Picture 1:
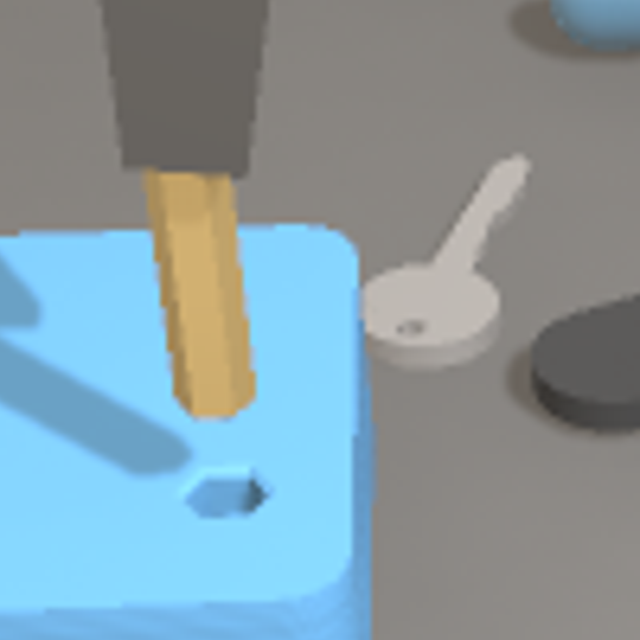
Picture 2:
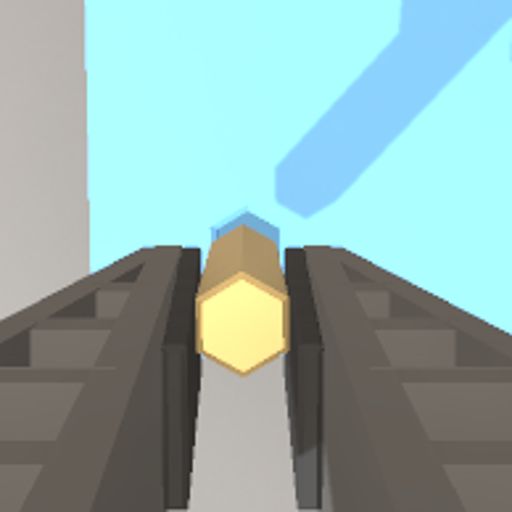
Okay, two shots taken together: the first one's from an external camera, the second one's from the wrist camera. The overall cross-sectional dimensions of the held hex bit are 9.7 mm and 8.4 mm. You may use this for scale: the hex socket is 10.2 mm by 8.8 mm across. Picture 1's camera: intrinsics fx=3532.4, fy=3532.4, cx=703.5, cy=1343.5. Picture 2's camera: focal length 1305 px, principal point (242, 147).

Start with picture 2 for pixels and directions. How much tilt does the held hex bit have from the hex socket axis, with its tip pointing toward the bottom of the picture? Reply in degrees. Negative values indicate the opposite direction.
0
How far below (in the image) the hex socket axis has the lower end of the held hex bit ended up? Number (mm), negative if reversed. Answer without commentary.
0.4
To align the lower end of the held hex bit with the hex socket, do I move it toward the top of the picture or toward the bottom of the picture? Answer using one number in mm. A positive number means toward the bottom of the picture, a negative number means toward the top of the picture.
-0.4
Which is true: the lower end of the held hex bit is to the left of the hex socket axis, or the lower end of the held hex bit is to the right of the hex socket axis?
left
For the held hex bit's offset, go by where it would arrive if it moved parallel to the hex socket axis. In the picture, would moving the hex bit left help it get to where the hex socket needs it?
No
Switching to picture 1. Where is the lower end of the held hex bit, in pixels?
(216, 401)
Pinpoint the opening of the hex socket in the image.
(225, 491)
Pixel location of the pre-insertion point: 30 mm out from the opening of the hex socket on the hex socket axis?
(196, 269)
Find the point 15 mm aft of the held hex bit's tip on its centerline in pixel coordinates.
(201, 288)
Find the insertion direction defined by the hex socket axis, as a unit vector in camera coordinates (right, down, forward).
[0.01, 0.67, 0.75]
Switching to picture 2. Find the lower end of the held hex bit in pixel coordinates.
(243, 260)
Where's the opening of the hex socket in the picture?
(248, 247)
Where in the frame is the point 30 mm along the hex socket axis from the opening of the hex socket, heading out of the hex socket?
(249, 273)
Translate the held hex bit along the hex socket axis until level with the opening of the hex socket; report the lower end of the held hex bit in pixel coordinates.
(243, 250)
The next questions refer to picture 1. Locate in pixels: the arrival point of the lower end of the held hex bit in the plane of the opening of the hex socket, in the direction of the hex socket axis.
(228, 494)
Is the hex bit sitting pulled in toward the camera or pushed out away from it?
Pulled in toward the camera, 0.7 mm.
